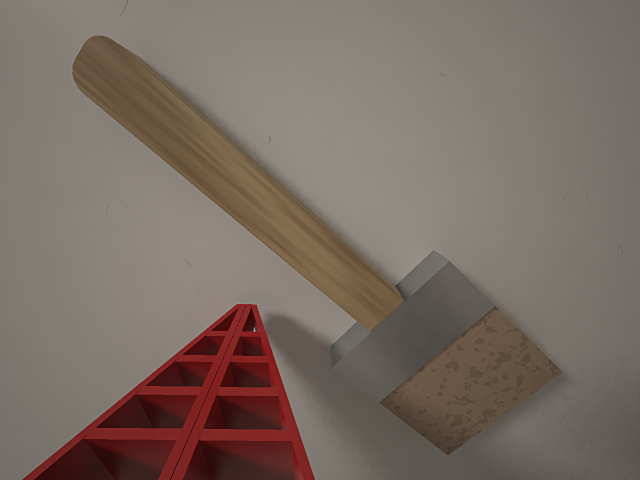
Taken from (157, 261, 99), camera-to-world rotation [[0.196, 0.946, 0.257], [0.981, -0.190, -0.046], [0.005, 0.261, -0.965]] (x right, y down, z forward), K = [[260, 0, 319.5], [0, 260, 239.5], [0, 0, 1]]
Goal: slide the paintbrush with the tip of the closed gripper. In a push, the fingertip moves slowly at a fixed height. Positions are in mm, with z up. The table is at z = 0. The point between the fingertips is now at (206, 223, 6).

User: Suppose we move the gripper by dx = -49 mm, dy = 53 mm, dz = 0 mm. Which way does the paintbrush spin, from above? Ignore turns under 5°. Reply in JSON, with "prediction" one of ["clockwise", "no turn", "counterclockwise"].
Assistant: {"prediction": "clockwise"}
